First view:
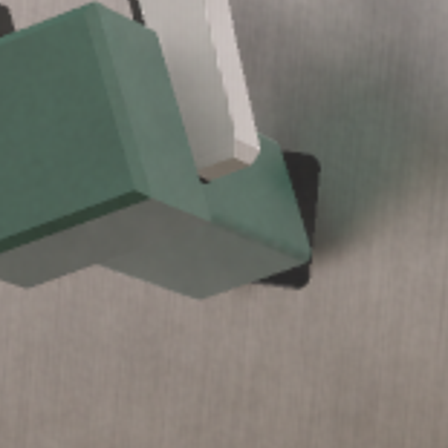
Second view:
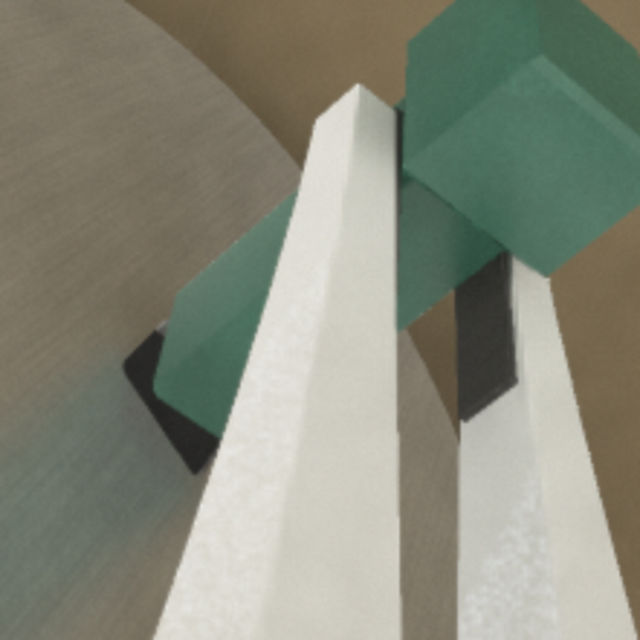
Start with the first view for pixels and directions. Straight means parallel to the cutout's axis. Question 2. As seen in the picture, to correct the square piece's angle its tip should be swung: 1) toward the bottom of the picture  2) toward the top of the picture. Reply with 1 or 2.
2
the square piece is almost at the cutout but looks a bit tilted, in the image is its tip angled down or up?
its tip is angled down.
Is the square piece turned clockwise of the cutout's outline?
No.
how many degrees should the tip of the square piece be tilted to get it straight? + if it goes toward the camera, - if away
+4.4°
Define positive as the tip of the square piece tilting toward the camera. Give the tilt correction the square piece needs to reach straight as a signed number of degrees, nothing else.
4.4
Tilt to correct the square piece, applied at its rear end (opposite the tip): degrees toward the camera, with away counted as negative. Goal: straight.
-4.4°
